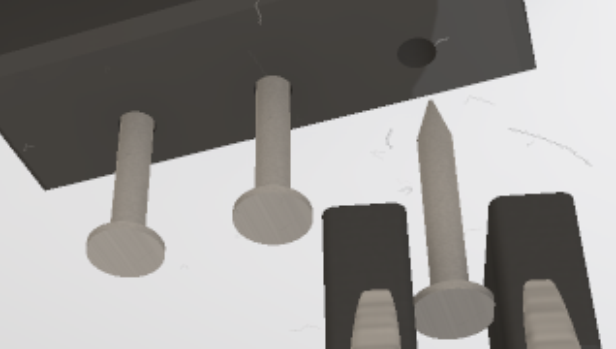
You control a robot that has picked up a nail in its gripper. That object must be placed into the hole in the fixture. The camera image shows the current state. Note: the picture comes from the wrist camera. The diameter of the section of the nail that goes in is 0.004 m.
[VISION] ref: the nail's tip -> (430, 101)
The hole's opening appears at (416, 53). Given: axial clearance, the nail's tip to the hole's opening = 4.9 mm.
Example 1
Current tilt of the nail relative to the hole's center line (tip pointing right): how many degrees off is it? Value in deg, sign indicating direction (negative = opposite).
0
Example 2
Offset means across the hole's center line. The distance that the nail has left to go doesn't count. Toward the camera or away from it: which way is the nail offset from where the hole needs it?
Away
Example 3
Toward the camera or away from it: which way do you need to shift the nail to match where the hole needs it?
Toward
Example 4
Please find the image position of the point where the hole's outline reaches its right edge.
(436, 50)
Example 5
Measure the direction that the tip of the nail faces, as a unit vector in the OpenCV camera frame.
[-0.03, -0.83, 0.56]
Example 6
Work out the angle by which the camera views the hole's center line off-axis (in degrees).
42
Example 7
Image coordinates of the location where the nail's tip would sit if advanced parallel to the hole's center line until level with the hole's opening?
(427, 72)
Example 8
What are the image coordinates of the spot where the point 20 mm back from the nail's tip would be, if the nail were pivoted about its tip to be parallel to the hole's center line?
(444, 237)
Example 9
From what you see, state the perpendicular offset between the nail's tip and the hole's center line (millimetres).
3.2
